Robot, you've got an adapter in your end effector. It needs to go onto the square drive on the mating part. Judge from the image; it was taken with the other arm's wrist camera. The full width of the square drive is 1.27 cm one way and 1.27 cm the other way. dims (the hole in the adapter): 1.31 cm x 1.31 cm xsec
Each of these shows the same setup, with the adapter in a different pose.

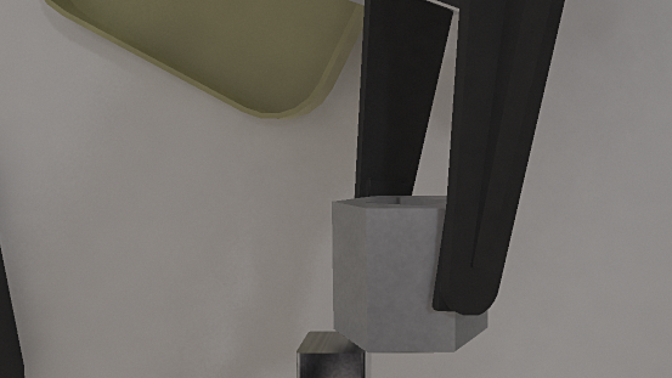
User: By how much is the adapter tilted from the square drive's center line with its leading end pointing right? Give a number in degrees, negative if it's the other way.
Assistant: 0
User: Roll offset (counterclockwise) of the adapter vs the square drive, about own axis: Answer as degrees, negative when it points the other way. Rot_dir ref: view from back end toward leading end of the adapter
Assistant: -29
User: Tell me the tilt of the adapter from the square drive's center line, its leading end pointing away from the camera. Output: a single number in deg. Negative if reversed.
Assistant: 0
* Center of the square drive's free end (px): (335,341)
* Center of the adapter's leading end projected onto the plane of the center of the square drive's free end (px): (410,339)
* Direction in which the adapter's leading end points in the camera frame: [0.00, 1.00, 0.09]

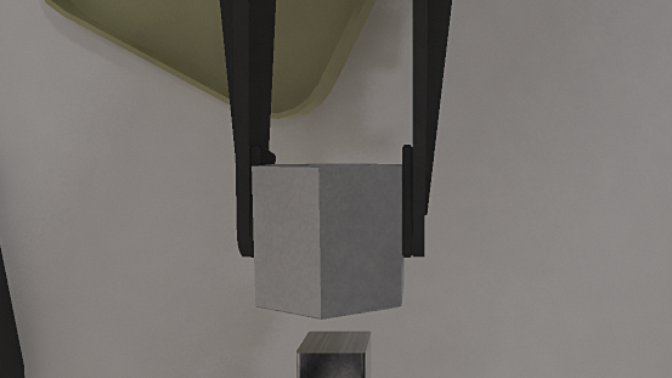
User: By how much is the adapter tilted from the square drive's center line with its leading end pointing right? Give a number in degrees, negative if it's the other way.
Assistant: 0
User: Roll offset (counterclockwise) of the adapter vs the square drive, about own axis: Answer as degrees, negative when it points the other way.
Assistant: 0
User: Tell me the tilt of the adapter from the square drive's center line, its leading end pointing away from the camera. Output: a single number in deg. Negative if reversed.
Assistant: 0
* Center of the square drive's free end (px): (335,341)
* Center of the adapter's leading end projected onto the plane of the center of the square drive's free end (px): (335,341)
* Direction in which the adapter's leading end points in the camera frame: [0.00, 1.00, 0.09]

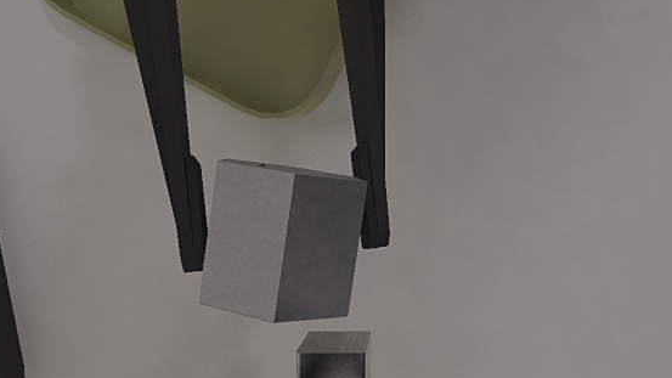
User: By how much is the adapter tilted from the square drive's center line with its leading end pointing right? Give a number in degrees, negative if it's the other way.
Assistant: -9
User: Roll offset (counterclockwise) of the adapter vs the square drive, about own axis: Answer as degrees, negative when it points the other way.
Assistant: 13
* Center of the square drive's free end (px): (335,341)
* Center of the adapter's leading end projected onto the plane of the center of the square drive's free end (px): (277,341)
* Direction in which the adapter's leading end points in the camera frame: [-0.15, 0.99, 0.06]

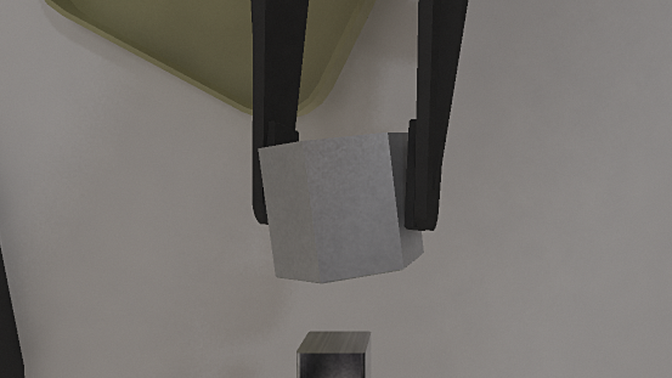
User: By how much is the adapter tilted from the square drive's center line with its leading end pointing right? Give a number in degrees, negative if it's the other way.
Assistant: 6
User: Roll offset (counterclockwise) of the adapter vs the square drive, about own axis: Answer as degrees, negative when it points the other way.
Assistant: -15
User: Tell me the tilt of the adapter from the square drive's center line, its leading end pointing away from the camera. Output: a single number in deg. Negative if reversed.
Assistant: -1
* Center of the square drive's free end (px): (335,341)
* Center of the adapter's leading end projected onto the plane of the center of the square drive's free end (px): (353,332)
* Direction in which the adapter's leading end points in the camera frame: [0.11, 0.99, 0.08]

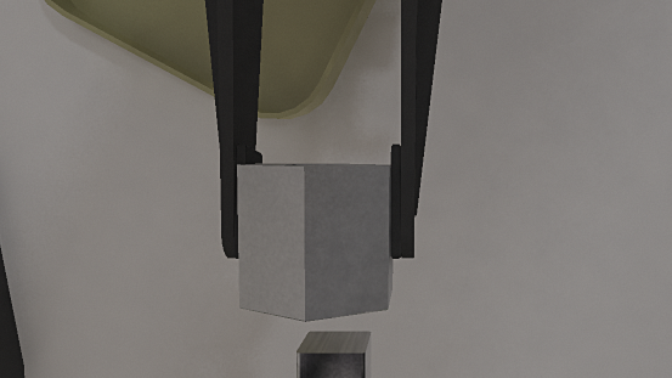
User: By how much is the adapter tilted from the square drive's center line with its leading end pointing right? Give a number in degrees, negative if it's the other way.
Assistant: -1
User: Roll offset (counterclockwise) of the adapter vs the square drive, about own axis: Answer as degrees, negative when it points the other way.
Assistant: 0
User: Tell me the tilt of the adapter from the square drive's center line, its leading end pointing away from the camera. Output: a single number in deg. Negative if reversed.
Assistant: 0
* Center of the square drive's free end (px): (335,341)
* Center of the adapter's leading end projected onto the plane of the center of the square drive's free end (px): (322,344)
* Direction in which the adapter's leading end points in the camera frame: [-0.01, 1.00, 0.08]

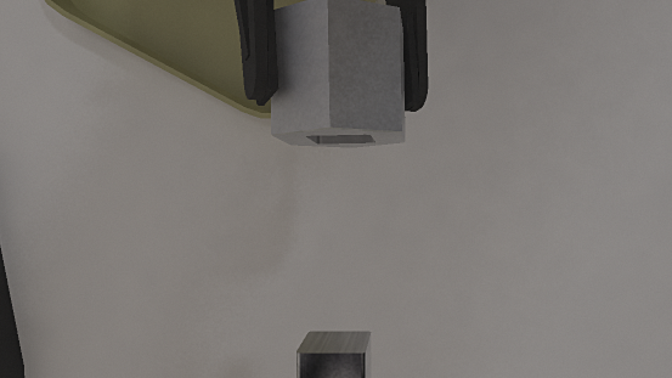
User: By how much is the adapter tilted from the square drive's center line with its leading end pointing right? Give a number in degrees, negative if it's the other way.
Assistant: 0
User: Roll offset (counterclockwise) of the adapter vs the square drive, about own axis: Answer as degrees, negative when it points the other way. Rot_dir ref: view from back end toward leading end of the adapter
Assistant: -1
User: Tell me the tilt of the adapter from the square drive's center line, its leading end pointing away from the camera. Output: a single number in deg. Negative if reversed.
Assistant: -7
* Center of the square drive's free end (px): (335,341)
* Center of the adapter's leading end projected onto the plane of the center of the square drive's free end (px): (344,319)
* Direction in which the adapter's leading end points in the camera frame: [0.02, 1.00, -0.03]

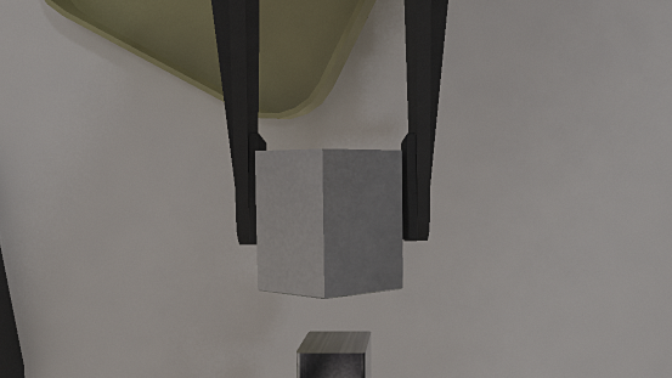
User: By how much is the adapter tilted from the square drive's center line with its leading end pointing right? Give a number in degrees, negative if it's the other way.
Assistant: 0
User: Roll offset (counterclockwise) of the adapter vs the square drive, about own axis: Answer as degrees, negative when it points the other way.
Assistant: 2
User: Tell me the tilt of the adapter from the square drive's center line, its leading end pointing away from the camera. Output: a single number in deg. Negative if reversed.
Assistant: -2
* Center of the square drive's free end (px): (335,341)
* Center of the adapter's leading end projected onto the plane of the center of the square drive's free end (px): (336,338)
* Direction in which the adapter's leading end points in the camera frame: [0.01, 1.00, 0.05]

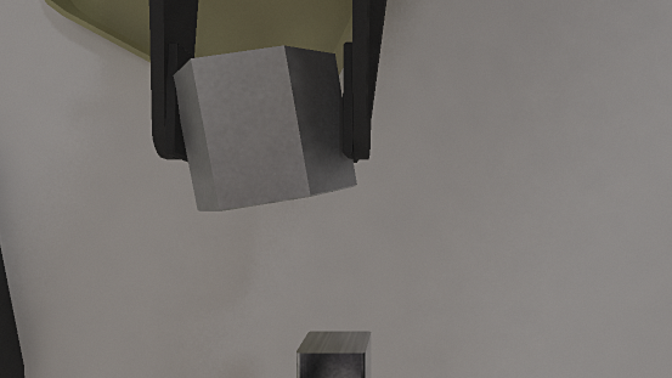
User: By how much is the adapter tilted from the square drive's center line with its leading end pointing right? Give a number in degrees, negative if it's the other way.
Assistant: 9
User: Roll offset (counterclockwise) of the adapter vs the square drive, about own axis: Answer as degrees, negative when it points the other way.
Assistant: -25
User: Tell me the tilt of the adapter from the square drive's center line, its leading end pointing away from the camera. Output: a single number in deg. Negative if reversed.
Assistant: -2
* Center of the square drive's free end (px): (335,341)
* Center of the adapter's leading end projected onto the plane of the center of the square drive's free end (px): (281,341)
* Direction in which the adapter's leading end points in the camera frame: [0.16, 0.98, 0.09]
